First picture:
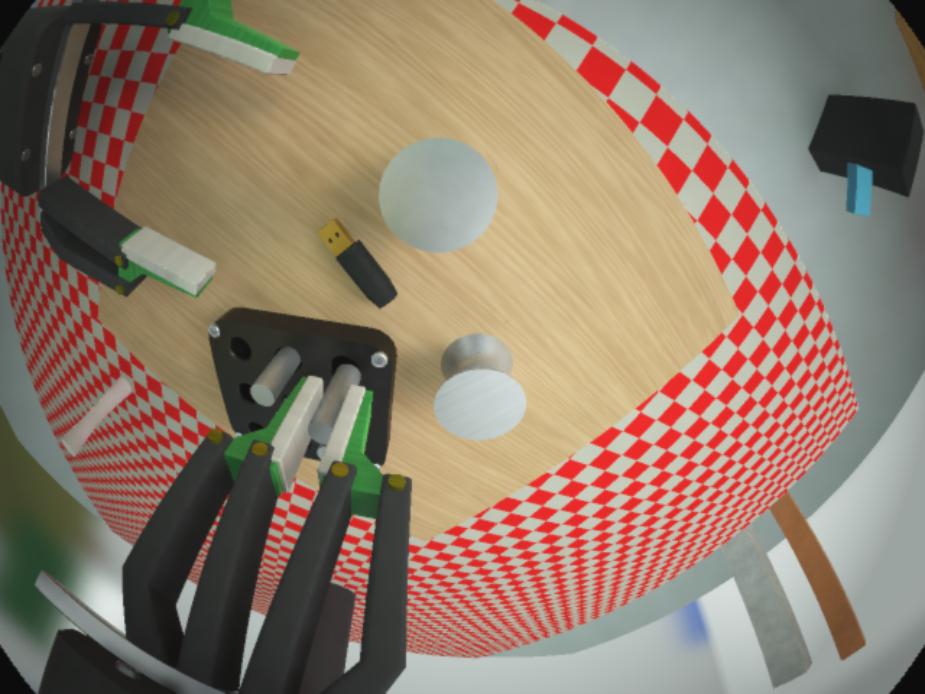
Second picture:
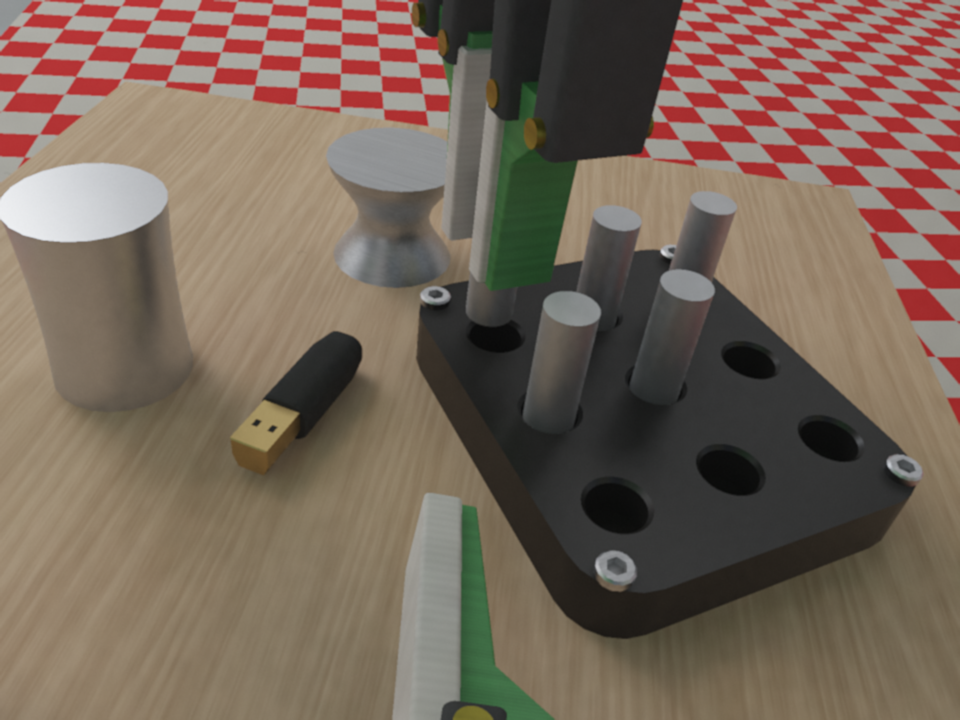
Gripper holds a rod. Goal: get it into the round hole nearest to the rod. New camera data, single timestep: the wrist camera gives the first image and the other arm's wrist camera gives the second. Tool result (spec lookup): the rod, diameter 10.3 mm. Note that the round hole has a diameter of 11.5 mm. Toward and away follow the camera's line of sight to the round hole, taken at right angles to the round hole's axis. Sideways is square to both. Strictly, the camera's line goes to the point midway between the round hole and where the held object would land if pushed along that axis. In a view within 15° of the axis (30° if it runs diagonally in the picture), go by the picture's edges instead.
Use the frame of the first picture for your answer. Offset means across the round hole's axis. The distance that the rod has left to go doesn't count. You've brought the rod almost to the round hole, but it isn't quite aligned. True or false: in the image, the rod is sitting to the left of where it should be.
False
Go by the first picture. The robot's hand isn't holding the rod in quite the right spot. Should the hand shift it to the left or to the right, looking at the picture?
It should shift it to the left.
